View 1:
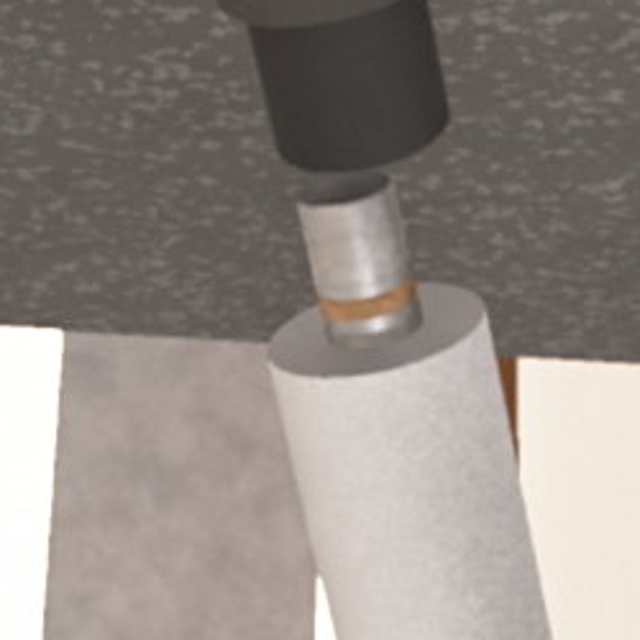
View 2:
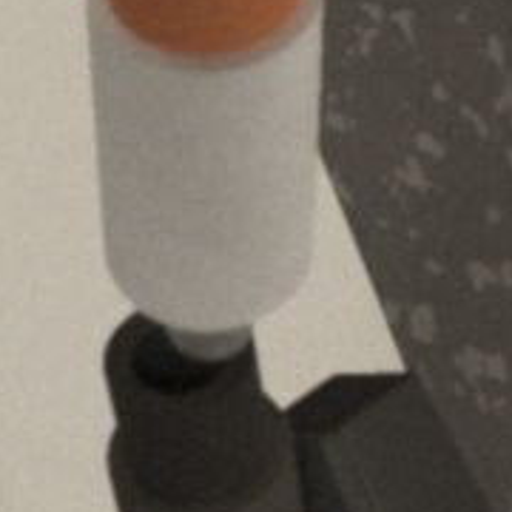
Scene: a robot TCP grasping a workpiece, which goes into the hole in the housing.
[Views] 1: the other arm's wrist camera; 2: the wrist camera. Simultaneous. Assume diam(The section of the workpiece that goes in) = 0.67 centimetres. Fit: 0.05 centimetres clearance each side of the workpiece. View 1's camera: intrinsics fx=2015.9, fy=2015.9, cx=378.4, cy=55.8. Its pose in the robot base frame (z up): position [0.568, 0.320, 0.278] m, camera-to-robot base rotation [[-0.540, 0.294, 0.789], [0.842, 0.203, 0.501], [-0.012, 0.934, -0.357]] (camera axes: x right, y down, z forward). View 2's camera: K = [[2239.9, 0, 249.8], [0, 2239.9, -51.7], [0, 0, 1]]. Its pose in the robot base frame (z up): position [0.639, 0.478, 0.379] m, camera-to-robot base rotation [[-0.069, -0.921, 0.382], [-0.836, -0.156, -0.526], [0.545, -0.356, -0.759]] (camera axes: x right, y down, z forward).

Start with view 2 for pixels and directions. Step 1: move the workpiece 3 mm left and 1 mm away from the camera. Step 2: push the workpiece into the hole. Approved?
No. Swing the workpiece's back end 5° left and 8° away from the camera, pivoting on its leading end. Then make that move, and slide it straight in.
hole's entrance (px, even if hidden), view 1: (362, 129)
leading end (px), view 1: (344, 188)
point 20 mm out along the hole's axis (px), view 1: (417, 376)
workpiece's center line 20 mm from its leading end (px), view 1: (403, 458)
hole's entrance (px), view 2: (178, 353)
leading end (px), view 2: (210, 324)
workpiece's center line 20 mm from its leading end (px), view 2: (207, 157)
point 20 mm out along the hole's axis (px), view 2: (140, 166)
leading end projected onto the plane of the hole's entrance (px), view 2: (215, 351)
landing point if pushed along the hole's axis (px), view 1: (335, 148)
